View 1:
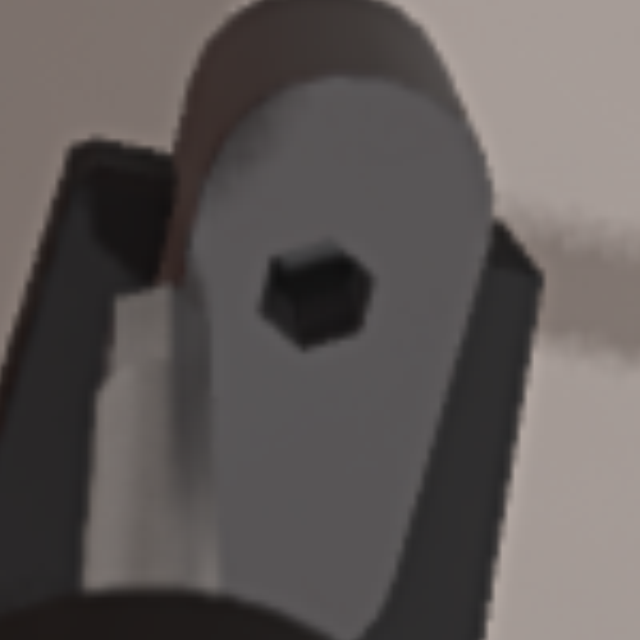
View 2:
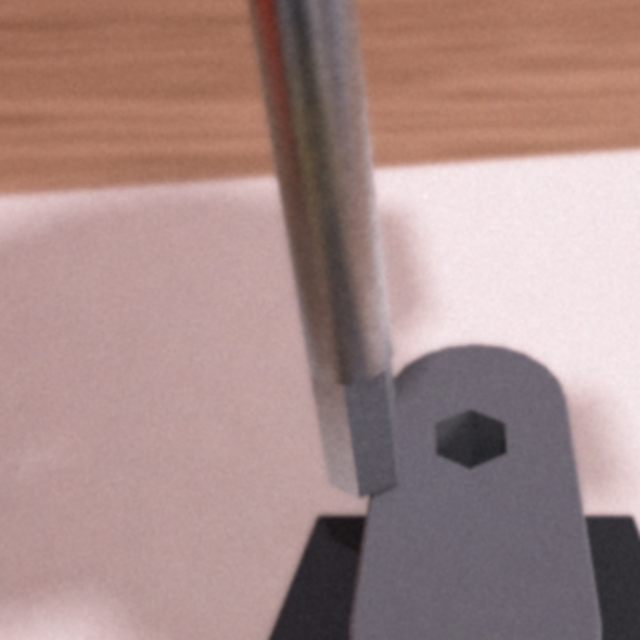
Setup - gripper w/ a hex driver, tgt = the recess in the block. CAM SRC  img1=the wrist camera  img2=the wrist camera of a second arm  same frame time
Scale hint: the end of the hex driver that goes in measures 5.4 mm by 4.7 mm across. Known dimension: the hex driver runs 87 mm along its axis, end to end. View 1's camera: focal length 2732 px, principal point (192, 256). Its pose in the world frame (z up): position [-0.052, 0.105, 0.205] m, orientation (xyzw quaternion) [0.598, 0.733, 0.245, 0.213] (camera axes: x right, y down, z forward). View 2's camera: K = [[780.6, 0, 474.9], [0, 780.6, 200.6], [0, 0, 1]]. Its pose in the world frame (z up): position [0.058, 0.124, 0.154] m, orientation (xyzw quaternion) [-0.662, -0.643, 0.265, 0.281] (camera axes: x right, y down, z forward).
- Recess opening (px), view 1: (316, 295)
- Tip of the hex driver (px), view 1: (156, 332)
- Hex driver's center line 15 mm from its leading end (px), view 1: (154, 460)
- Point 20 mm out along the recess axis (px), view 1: (356, 469)
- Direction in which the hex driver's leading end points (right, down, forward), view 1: [-0.01, -0.34, 0.94]
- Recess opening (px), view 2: (470, 437)
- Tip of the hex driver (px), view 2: (366, 471)
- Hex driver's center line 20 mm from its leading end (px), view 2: (331, 218)
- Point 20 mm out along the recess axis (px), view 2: (469, 195)
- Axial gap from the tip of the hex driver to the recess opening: 0.2 mm
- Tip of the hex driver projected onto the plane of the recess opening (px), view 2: (366, 473)
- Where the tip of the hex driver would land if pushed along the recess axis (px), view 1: (156, 331)
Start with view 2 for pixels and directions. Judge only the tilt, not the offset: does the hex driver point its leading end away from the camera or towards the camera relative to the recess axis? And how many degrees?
0°
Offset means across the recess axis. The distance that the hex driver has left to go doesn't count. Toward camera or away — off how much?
2.8 mm toward the camera.
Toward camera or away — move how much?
2.8 mm away from the camera.
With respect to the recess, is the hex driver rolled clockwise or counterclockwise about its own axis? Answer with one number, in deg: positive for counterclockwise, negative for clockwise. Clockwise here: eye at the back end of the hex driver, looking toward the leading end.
-1
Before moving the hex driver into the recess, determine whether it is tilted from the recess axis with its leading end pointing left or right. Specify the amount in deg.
2° right
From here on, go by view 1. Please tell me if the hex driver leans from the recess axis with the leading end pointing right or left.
Right
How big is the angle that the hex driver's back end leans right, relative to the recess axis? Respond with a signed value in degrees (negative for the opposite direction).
-2
